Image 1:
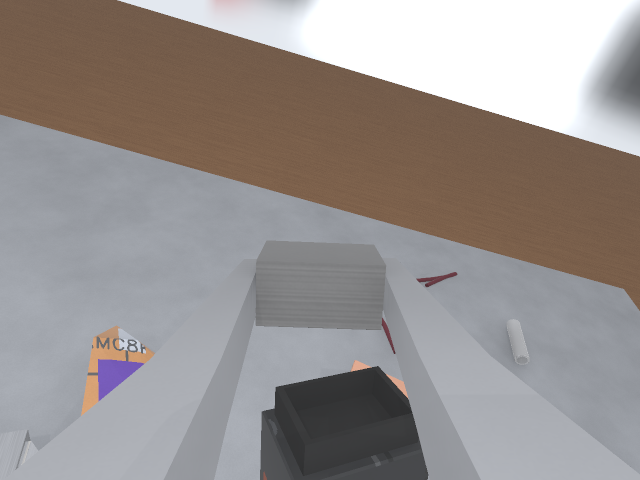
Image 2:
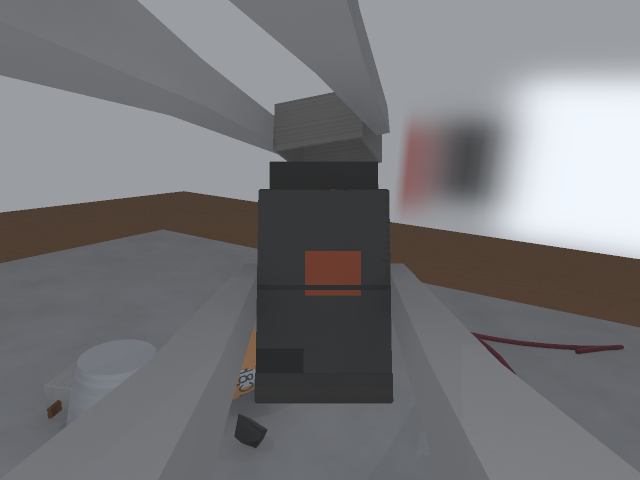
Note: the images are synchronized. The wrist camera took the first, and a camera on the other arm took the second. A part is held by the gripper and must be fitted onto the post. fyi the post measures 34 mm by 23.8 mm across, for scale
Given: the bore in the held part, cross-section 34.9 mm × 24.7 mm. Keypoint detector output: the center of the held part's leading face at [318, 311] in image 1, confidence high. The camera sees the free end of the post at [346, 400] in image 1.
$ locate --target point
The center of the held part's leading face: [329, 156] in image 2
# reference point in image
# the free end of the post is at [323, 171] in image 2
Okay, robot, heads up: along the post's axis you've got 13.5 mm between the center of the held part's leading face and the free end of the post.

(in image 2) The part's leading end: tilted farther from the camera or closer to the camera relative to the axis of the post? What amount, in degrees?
closer, 5°
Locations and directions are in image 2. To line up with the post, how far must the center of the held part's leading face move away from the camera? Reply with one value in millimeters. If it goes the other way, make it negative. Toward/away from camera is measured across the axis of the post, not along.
-27.8
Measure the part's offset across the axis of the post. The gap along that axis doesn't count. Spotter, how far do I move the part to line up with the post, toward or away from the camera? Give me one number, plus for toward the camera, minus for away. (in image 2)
+27.8 mm
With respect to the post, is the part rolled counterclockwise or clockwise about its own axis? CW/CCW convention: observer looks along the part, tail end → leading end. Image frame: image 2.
clockwise
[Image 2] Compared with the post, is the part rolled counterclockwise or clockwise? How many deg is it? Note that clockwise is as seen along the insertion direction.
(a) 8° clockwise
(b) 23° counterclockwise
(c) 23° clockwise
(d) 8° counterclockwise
c
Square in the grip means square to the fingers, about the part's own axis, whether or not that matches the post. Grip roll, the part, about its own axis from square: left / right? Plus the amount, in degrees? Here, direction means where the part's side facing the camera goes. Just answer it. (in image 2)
0°
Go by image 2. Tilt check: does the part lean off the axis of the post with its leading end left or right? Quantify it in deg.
left, 1°
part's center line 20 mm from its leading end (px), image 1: [321, 252]
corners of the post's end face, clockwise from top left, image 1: [275, 386], [378, 365], [422, 414], [305, 445]
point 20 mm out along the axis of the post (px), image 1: [352, 336]
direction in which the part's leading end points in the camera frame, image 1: [-0.04, 0.97, 0.22]
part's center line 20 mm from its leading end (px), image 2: [329, 111]
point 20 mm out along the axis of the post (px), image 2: [323, 114]
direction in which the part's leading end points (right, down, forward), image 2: [-0.02, 0.98, -0.19]
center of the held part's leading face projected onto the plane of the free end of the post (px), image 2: [329, 189]
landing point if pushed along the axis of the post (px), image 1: [315, 347]
